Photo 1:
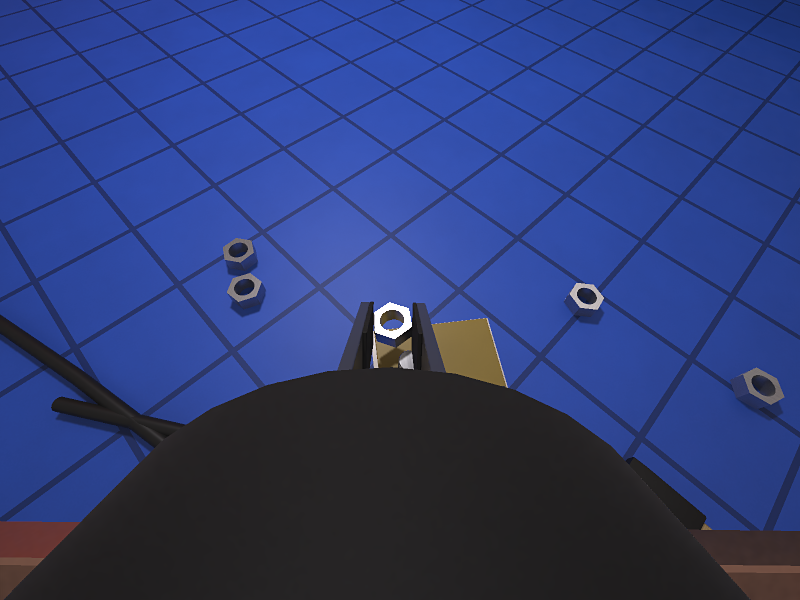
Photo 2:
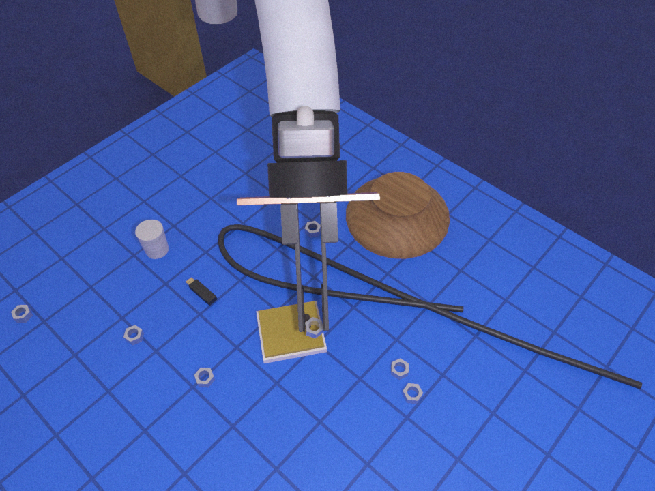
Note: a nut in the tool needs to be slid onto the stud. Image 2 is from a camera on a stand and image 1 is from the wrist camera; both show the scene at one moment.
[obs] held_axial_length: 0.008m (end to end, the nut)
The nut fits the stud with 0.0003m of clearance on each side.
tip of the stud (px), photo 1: (409, 360)
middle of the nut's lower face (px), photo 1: (393, 329)
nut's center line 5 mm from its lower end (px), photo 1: (392, 324)
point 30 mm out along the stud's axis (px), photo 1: (413, 329)
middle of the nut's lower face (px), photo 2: (313, 329)
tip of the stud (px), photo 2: (305, 317)
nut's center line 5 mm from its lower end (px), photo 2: (314, 327)
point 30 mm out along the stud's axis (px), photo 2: (304, 301)
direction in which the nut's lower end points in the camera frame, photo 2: [-0.08, 0.56, 0.82]
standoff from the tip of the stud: 1 mm
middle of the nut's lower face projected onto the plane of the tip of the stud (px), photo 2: (313, 330)
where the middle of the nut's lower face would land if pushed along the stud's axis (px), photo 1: (393, 330)

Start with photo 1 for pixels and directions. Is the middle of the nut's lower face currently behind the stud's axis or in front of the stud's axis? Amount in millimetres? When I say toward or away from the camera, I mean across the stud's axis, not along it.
14 mm behind

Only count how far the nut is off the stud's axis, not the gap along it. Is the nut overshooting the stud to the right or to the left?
left

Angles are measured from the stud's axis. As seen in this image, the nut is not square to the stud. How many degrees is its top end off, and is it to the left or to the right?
5.2 degrees, to the left

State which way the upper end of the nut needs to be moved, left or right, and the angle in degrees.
Right, 5.2 degrees
